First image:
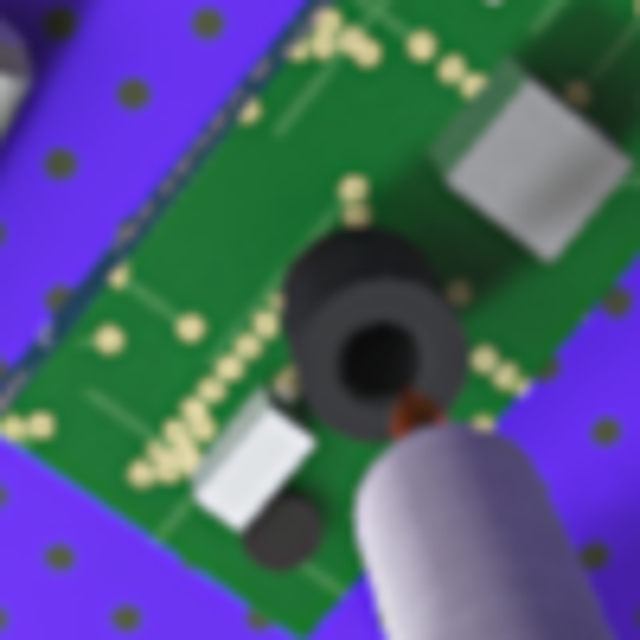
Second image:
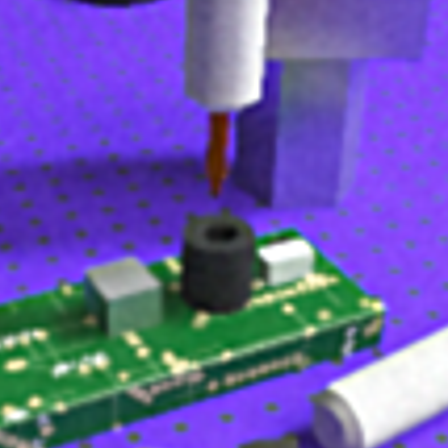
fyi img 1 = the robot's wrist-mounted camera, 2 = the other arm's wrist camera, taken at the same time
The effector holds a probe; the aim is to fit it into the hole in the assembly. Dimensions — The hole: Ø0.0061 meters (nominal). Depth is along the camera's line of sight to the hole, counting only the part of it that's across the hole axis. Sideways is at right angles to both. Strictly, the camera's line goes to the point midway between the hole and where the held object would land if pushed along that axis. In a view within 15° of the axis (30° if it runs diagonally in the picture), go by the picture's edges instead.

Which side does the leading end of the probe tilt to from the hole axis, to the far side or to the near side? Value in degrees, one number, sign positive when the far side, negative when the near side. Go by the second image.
-2
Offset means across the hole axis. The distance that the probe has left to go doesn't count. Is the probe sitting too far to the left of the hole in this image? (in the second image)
Yes
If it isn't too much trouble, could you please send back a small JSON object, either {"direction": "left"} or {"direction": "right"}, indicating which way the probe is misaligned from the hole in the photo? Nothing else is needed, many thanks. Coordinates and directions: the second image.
{"direction": "left"}
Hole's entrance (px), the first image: [383, 362]
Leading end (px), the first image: [407, 389]
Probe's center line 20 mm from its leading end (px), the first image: [453, 513]
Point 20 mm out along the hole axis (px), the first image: [425, 468]
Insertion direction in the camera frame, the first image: [0.00, -0.47, 0.88]
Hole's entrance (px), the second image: [218, 231]
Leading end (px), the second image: [215, 199]
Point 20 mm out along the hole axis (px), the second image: [222, 128]
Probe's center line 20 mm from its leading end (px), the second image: [220, 90]
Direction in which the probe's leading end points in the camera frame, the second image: [-0.04, 0.78, 0.63]
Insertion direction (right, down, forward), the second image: [-0.03, 0.75, 0.66]
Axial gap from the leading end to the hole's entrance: 0.0066 m
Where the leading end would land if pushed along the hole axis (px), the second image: [213, 232]
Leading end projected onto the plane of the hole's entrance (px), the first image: [393, 357]
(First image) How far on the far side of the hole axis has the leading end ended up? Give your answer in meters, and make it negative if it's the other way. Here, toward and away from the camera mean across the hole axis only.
-0.0001
